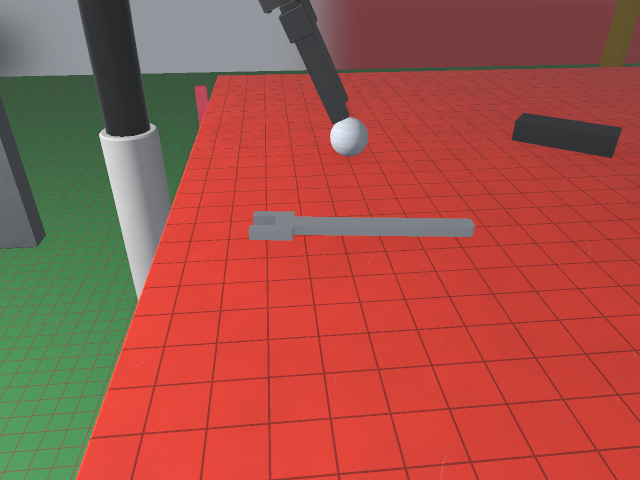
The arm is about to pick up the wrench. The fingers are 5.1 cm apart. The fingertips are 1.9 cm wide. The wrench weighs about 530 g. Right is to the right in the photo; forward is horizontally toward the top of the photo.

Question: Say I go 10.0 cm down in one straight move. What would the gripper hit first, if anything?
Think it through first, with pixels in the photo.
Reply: Path of the gripper's tip: (341, 110) to (339, 194)
Height above the table: 11.8 cm to 1.9 cm
Nothing is in the way.
Answer: Nothing
